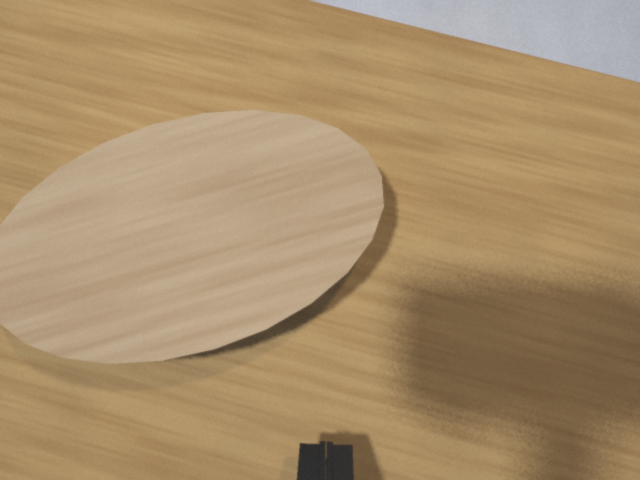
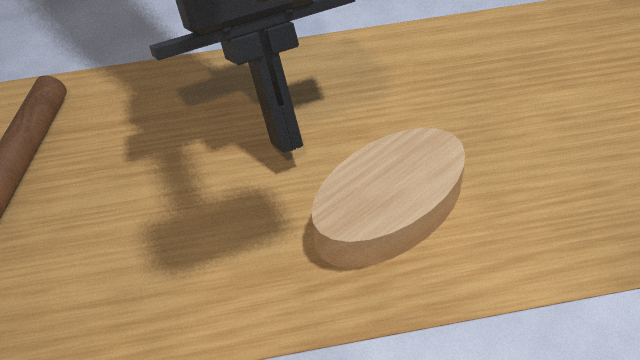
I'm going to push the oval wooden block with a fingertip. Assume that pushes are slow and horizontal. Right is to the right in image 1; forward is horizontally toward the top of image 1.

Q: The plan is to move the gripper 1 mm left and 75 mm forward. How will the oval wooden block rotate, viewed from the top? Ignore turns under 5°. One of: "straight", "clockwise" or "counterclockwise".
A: counterclockwise
